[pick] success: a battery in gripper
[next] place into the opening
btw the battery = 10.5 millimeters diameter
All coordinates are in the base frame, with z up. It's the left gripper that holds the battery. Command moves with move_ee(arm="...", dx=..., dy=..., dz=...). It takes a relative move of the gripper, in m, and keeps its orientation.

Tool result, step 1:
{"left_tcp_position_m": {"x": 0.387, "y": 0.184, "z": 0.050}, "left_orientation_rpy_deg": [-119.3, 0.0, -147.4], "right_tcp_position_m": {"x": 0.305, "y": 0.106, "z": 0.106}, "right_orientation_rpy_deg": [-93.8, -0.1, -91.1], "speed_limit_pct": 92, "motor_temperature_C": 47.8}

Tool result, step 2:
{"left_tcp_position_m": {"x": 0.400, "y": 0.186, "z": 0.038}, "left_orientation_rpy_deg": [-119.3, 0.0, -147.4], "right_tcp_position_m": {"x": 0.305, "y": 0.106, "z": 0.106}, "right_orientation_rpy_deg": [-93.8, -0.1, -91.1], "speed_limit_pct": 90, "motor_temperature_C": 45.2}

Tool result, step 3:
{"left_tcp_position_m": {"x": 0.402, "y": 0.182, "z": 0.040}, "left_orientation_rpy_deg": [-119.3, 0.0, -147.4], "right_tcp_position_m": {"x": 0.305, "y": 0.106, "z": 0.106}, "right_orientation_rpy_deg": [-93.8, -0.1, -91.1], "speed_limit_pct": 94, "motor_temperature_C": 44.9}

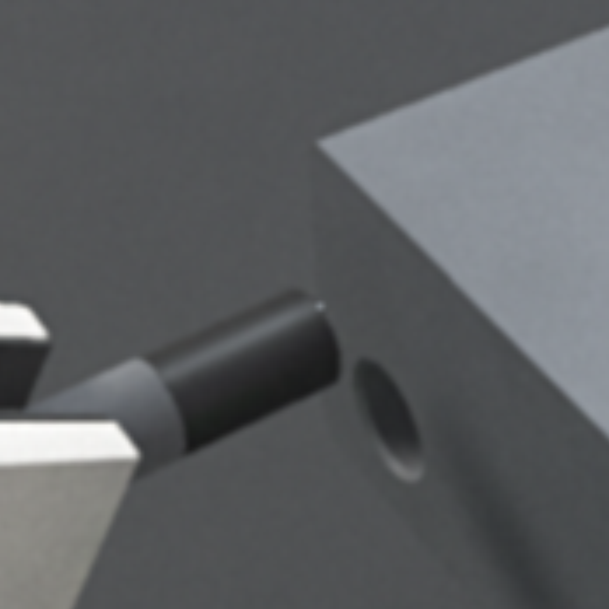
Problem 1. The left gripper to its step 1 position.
move_ee(arm="left", dx=-0.015, dy=0.002, dz=0.010)
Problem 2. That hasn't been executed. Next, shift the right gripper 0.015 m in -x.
move_ee(arm="right", dx=-0.015, dy=0.000, dz=0.000)
